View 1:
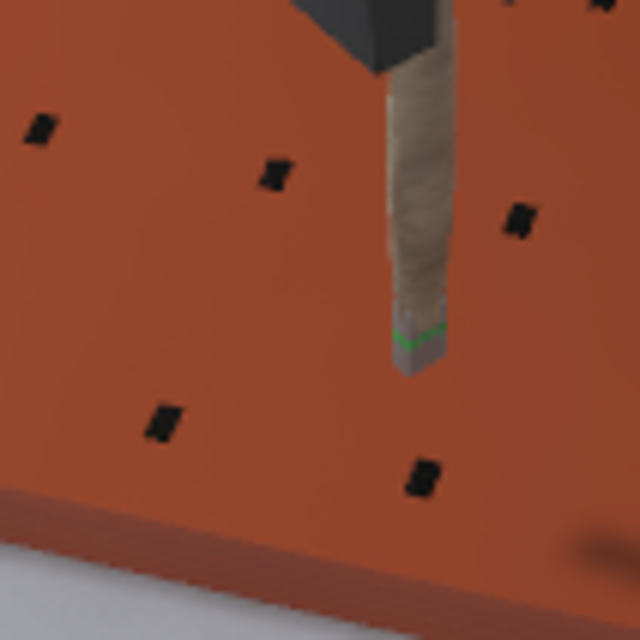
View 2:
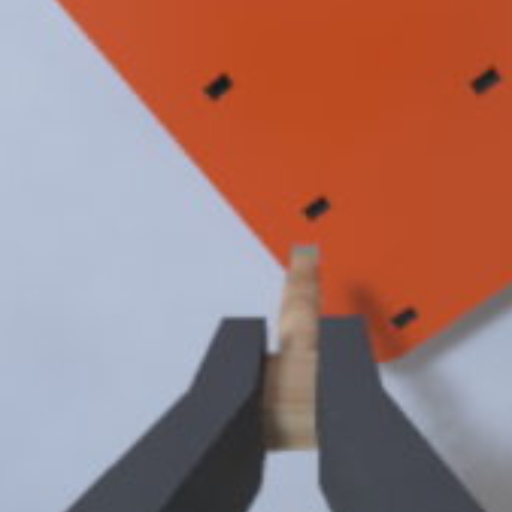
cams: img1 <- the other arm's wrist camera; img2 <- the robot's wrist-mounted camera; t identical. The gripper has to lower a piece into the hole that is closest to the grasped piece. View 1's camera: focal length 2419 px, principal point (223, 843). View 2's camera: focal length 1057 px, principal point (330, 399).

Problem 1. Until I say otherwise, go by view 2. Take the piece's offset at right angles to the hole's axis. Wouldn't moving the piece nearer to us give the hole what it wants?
Yes
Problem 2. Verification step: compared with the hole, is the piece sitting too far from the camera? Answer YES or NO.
YES
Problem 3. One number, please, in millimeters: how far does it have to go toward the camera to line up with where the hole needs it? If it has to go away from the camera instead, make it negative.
+1 mm
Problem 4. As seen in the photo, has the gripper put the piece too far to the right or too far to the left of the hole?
It has put it too far to the left.
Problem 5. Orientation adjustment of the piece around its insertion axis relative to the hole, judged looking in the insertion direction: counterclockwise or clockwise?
counterclockwise
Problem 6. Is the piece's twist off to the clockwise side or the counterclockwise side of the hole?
clockwise
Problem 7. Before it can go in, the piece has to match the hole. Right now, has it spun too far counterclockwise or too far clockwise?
clockwise
